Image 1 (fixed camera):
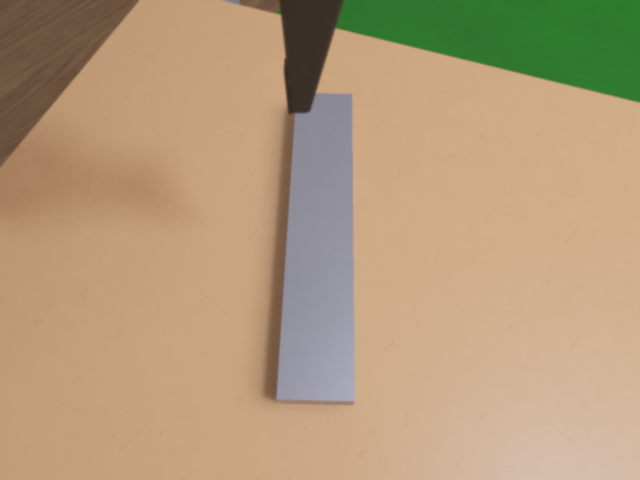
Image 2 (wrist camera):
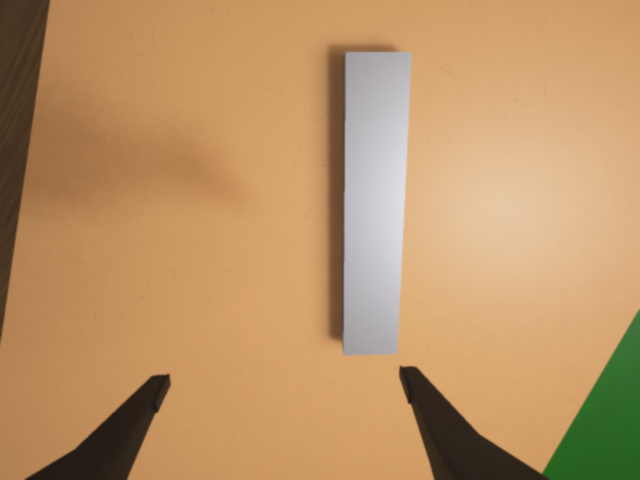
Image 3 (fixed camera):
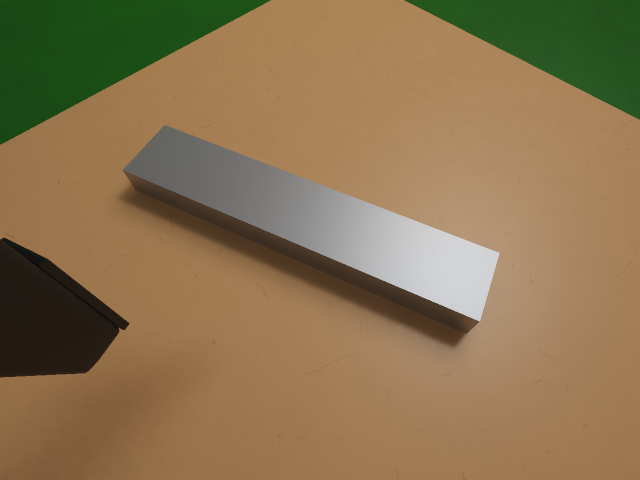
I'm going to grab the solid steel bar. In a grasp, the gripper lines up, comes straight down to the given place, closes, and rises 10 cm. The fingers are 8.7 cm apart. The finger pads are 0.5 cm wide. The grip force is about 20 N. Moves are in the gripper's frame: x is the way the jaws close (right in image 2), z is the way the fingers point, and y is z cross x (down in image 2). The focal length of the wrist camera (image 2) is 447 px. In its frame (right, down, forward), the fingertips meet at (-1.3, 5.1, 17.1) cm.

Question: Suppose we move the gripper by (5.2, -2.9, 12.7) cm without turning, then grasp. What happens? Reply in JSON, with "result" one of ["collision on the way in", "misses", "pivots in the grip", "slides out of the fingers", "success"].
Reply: {"result": "success"}
